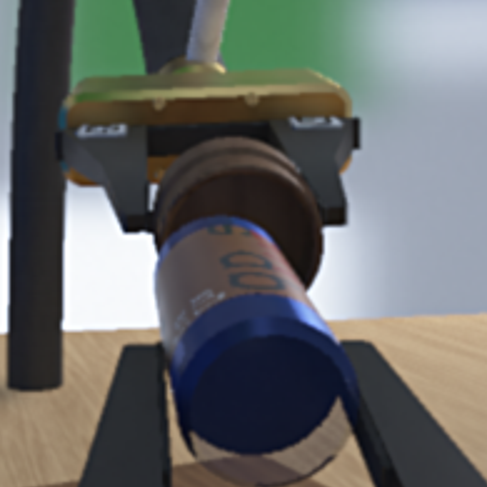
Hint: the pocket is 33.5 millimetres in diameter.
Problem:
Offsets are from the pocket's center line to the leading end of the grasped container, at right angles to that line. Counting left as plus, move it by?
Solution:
-7 mm
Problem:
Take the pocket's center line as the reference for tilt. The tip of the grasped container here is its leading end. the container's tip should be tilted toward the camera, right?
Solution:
no
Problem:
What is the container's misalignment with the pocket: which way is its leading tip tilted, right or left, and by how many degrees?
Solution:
Left, 3.2 degrees
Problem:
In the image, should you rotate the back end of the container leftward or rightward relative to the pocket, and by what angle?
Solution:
Leftward, 3.2°
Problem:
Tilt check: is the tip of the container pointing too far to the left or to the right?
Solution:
left
